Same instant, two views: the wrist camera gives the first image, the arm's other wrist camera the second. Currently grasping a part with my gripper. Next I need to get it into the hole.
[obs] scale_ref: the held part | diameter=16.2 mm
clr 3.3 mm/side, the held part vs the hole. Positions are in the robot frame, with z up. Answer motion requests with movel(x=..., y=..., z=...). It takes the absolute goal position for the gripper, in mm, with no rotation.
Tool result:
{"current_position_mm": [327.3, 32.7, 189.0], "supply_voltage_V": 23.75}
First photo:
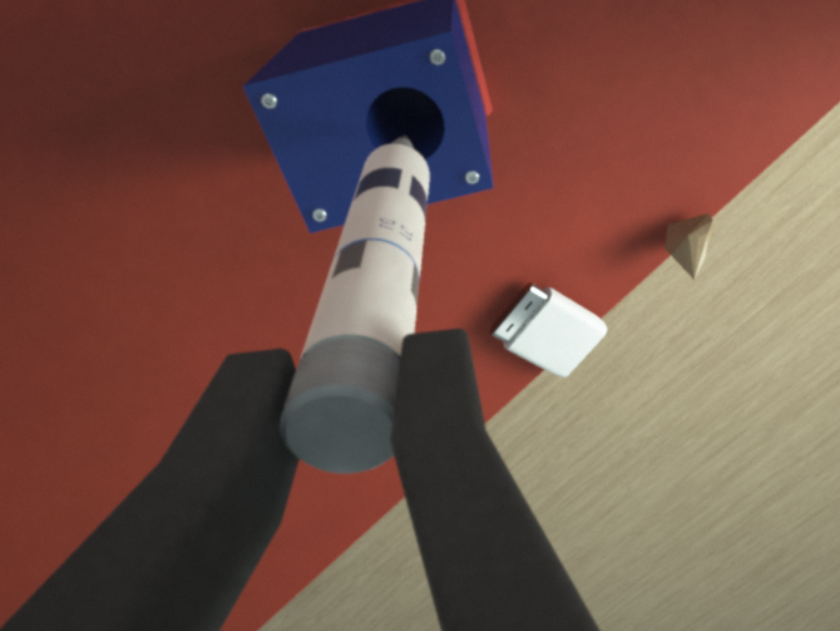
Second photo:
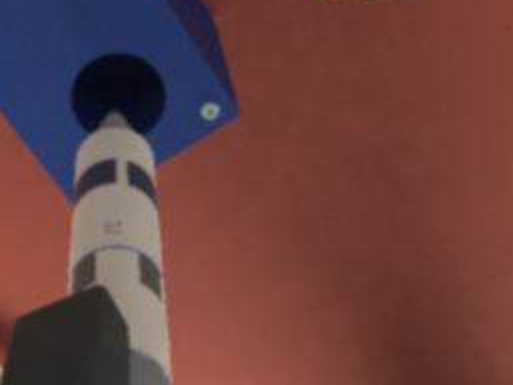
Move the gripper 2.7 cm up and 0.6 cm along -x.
movel(x=321.3, y=32.7, z=216.0)
